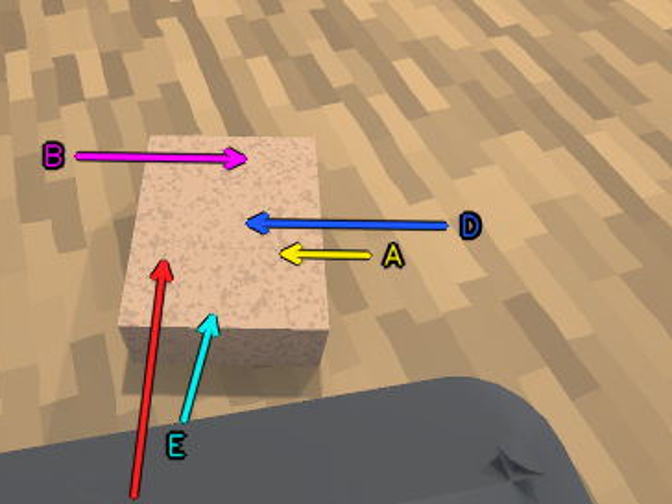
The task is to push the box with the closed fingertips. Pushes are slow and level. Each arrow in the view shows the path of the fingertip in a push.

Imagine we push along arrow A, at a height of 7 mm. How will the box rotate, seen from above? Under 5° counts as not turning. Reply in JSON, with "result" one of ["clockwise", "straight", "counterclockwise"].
{"result": "straight"}

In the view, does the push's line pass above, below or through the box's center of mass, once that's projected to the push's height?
Through it

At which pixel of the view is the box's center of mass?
(229, 243)

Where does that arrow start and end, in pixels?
From (367, 255) to (283, 253)
